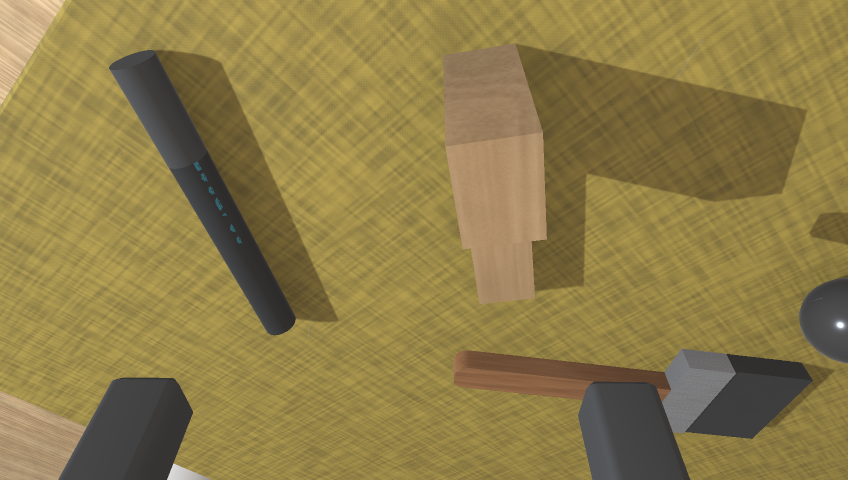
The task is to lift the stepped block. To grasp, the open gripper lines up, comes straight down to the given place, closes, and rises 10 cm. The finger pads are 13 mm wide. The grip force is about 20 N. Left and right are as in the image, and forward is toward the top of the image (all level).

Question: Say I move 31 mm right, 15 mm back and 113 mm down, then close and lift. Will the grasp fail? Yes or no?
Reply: No

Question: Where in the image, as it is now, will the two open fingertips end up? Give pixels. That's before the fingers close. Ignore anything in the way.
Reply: [385, 158] and [593, 159]

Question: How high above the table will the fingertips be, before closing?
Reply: 15 mm

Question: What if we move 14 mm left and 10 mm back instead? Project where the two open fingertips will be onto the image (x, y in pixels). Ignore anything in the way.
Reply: [136, 419] and [504, 423]

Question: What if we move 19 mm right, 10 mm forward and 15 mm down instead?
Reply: [292, 306] and [668, 308]

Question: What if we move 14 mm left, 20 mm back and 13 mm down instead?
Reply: [176, 393] and [497, 396]

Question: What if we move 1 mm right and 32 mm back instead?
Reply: [231, 471] and [559, 475]
